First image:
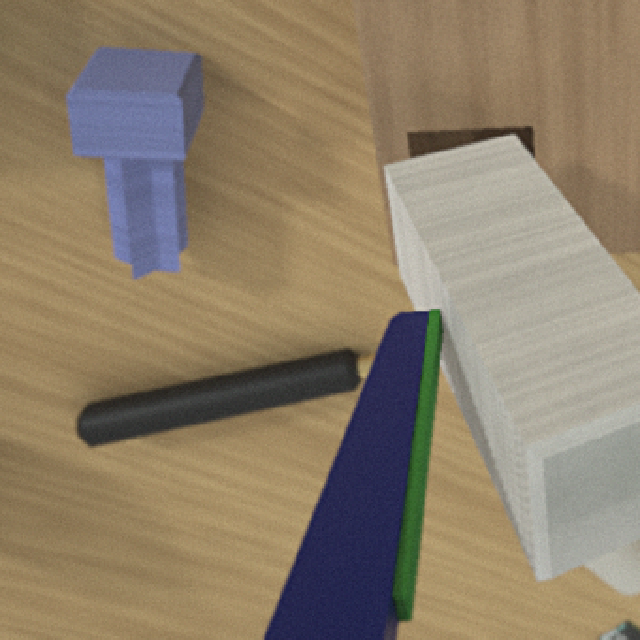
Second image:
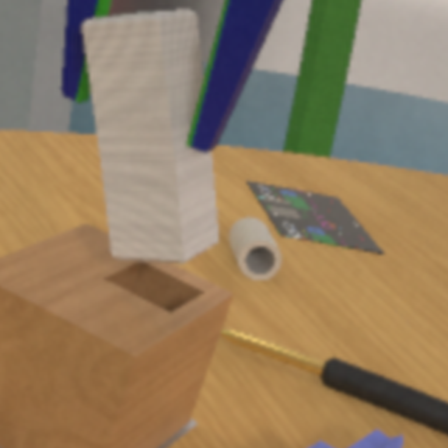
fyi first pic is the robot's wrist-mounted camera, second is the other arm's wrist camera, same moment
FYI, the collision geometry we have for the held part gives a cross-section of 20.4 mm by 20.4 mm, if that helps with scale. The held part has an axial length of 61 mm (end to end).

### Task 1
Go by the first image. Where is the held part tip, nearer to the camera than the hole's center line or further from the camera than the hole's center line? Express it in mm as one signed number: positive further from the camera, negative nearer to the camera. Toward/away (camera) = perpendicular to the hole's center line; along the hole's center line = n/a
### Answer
-4
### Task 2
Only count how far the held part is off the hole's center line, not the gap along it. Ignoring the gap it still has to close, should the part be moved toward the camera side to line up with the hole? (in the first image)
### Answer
No
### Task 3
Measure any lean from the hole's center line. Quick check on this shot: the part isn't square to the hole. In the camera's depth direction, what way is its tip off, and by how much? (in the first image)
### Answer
Away from the camera, 6°
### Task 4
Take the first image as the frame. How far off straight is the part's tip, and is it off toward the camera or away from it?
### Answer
6°, away from the camera
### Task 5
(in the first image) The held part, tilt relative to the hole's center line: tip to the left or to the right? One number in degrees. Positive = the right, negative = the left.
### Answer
-21
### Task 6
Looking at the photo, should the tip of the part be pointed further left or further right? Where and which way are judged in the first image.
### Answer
It should be pointed further right.
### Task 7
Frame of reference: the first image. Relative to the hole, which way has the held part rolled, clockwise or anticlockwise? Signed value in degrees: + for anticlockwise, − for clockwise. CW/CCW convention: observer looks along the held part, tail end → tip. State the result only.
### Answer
0
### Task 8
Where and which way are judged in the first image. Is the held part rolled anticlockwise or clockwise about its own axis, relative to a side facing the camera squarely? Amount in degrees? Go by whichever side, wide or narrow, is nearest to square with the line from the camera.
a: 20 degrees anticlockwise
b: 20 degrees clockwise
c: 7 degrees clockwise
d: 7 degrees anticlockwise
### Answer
b
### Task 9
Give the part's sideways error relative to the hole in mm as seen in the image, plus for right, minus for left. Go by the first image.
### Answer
-3 mm
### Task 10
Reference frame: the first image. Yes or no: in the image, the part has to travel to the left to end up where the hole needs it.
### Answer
No
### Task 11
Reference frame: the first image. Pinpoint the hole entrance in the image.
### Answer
[475, 180]
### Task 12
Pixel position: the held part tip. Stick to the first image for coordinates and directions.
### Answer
[454, 201]
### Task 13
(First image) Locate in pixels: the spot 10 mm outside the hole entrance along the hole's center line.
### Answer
[471, 215]
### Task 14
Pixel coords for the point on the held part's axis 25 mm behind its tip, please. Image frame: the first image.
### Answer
[509, 293]
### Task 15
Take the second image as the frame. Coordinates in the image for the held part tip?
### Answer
[166, 252]
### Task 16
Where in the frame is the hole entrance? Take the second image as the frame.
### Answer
[155, 285]
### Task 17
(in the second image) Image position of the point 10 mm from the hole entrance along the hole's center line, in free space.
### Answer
[164, 252]
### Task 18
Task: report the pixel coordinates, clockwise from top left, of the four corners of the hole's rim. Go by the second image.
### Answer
[102, 278], [140, 260], [205, 292], [170, 312]
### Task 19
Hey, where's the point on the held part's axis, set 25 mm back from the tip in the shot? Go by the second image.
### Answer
[156, 156]
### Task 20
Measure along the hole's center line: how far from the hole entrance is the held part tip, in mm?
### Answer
12 mm
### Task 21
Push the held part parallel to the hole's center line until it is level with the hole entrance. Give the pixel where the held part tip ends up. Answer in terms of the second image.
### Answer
[154, 293]
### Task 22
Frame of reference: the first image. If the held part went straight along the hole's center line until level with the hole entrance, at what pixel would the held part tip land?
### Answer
[459, 159]
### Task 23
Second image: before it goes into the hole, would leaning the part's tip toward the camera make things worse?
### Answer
yes
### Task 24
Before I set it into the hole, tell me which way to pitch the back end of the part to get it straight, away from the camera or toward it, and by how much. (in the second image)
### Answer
Toward the camera by 6°
